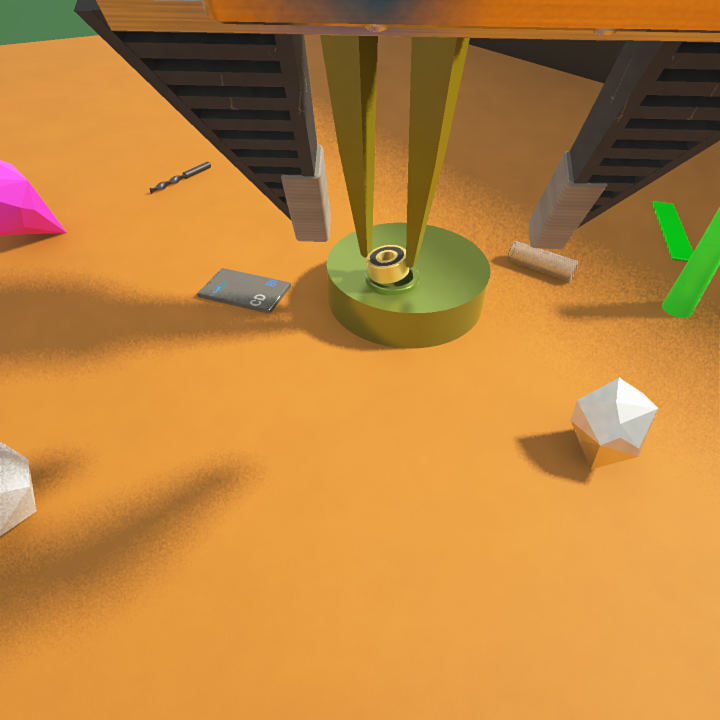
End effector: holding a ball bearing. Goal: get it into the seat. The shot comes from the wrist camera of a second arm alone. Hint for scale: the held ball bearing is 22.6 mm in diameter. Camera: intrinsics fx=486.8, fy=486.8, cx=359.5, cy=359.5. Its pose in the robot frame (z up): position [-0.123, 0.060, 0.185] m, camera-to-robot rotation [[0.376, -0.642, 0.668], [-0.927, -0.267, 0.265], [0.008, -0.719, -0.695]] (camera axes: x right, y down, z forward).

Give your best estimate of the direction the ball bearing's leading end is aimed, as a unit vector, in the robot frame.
[0.07, -0.17, -0.98]
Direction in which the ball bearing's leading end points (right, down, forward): [0.18, 0.71, 0.69]
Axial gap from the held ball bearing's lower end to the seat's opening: 2.8 mm
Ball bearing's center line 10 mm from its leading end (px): (386, 256)
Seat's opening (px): (392, 273)
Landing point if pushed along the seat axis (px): (388, 275)
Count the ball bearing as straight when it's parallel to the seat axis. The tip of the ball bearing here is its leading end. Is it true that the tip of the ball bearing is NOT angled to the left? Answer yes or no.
yes
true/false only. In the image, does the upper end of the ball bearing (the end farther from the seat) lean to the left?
true
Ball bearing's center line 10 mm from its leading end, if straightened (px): (389, 255)
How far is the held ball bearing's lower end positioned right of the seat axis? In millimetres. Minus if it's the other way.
-1.9
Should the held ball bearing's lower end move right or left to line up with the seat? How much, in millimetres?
1.9 mm right
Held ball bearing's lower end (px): (389, 271)
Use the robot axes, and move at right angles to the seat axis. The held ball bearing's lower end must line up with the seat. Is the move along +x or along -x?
+x
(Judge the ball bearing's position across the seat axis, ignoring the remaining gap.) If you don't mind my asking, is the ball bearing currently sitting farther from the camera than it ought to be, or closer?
closer
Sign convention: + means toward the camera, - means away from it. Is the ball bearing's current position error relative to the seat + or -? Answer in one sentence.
The error is +.
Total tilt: 11 deg
